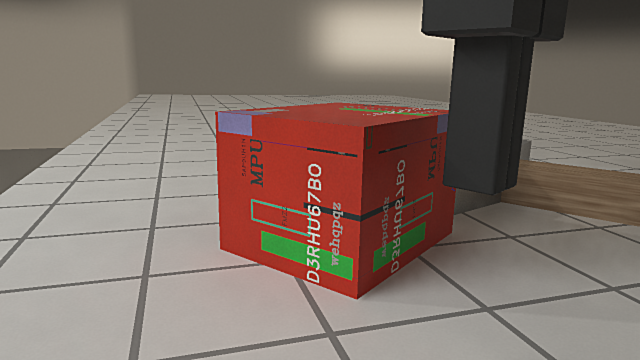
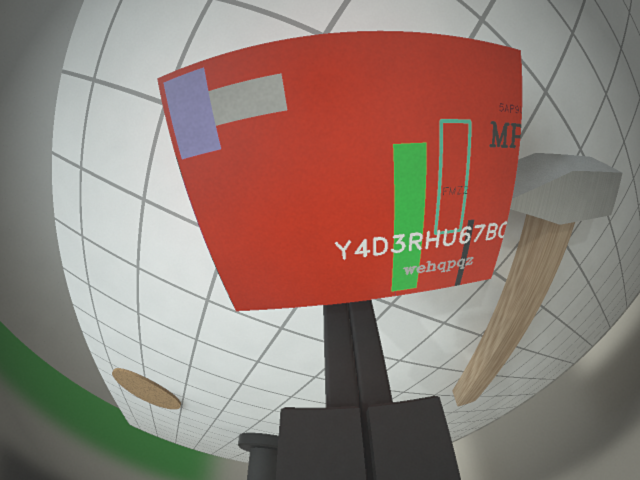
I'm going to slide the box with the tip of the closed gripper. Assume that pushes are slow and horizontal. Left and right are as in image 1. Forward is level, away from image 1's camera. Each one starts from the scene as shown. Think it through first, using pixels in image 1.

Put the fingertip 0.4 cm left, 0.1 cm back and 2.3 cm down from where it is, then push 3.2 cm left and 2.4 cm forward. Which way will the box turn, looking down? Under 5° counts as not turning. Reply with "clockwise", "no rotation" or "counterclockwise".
Center of mass: (345, 178)
Path: (461, 254) to (356, 227)
Looking along the push, its line passes 1.0 cm left of the center of mass.
Pushing on the left turns it clockwise.
Answer: clockwise

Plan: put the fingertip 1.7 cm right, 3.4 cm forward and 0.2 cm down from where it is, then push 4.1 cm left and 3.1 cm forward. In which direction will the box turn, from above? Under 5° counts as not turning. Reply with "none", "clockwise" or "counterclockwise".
Center of mass: (345, 178)
Path: (491, 169) to (376, 152)
Looking along the push, its line passes 3.0 cm right of the center of mass.
Pushing on the right turns it counterclockwise.
Answer: counterclockwise

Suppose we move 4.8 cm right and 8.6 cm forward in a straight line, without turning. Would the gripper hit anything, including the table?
Path of the gripper's tip: (479, 185) to (517, 144)
Height above the table: 3.4 cm to 3.4 cm
Nothing is in the way.
Answer: No.
